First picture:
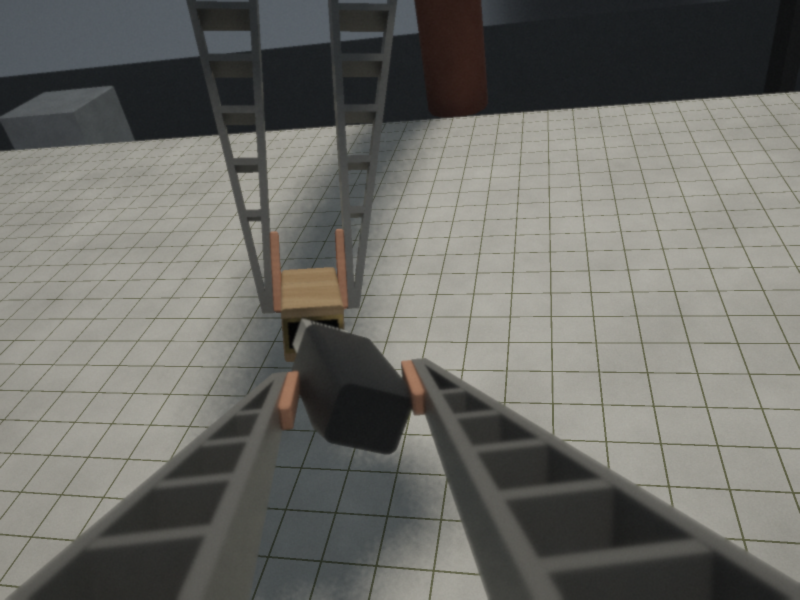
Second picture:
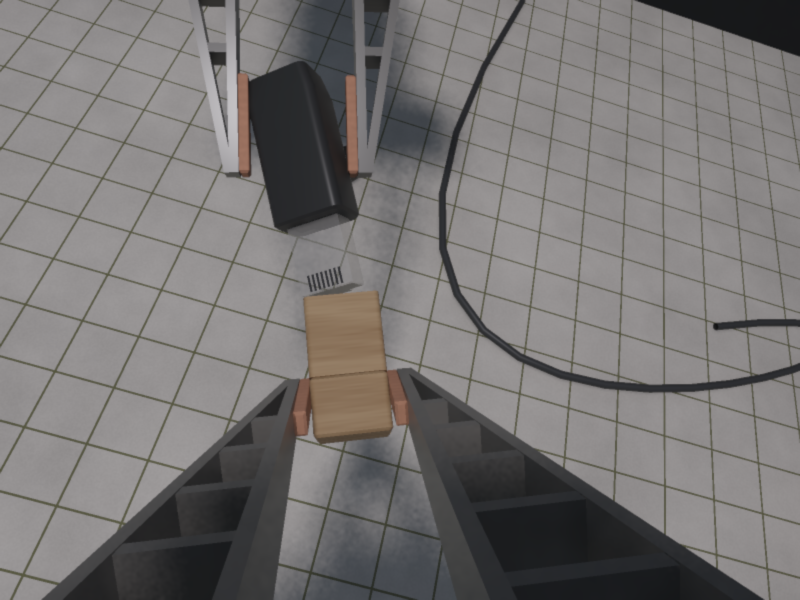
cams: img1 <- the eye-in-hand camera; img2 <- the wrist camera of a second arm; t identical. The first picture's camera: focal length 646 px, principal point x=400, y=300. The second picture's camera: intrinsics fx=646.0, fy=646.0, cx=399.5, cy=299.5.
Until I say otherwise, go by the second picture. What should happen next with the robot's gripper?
Swing the grasped Ethernet connector's tail end 7.5 degrees right and 8.1 degrees farther from the camera, pivoting on its tip. Roll it 22.5 degrees counterclockwise, as seen from its tail end. Shift the grasped Ethernet connector 1.4 mm right. Then push it straight in.
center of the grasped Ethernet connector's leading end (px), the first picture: x=320, y=337
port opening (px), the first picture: x=313, y=334
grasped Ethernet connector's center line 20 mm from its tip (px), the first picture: x=336, y=365
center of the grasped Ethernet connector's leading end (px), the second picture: x=333, y=291
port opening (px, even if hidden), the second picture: x=341, y=304
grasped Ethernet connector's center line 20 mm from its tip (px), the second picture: x=313, y=200
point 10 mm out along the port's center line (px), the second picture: x=337, y=259
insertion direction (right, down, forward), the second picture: [0.11, 0.95, -0.29]
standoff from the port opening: 2.9 mm
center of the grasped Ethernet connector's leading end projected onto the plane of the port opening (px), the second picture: x=334, y=304
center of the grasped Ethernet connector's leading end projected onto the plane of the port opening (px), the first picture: x=319, y=332
